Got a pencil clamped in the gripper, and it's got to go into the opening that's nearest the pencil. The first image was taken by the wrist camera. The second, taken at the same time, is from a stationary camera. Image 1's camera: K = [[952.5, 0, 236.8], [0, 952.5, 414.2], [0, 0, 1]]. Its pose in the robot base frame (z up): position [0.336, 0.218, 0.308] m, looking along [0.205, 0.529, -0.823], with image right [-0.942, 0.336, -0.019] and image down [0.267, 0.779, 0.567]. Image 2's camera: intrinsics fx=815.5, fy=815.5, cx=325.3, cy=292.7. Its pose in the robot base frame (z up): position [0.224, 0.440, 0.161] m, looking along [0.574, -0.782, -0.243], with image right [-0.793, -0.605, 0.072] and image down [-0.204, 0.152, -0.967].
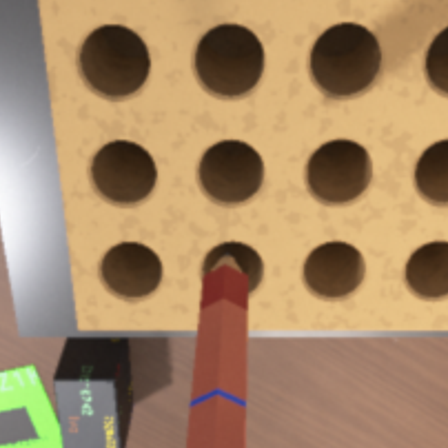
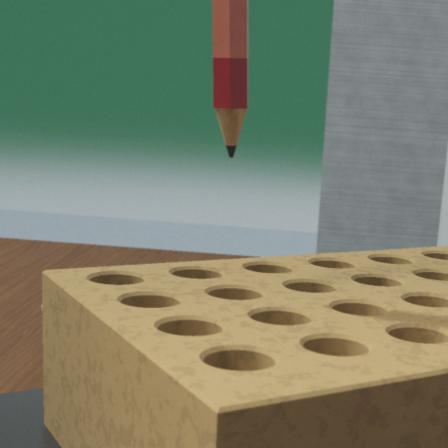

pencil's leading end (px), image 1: x=227, y=254
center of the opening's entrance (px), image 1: x=231, y=173
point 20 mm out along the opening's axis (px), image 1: x=229, y=208
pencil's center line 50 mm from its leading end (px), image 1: x=218, y=416
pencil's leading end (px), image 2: x=231, y=157
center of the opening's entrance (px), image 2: x=235, y=291
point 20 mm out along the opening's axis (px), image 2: x=239, y=216
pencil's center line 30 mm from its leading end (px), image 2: x=230, y=31
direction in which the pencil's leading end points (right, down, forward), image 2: [-0.03, 0.96, 0.27]
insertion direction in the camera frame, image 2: [-0.07, 0.97, 0.24]
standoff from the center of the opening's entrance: 35.1 mm
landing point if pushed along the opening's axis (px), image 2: x=225, y=292
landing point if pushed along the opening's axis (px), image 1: x=231, y=186
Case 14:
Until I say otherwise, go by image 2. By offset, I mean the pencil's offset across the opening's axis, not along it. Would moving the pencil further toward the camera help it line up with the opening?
No
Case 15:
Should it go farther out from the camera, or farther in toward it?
Farther out from the camera, 1.4 mm.
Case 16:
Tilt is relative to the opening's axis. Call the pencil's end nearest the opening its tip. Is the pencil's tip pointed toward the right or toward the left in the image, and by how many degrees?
Toward the right, 3°
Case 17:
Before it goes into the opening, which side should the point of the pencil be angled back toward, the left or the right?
It should be angled back toward the left.
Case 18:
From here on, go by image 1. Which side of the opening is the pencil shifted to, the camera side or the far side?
The far side, 3.0 mm.
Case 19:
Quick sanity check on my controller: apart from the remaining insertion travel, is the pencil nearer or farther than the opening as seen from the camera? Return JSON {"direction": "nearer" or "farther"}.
{"direction": "farther"}
